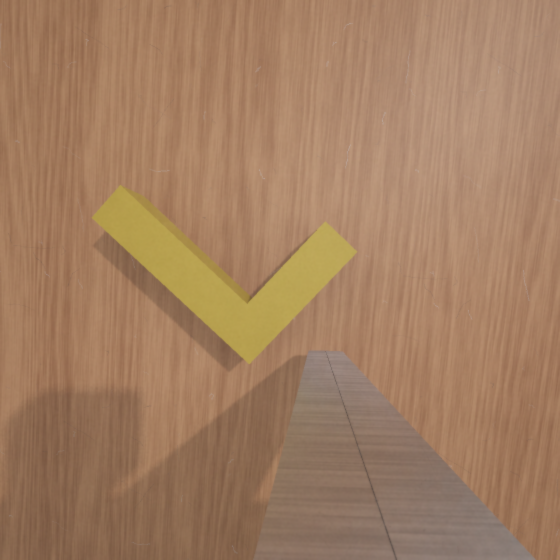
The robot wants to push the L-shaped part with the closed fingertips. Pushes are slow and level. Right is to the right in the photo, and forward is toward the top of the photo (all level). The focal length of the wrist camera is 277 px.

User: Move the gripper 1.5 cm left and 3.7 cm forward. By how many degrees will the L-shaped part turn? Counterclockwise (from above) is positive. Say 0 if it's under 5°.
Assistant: 17

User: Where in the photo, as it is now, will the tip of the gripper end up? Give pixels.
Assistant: (288, 265)

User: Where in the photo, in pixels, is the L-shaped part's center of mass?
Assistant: (230, 275)
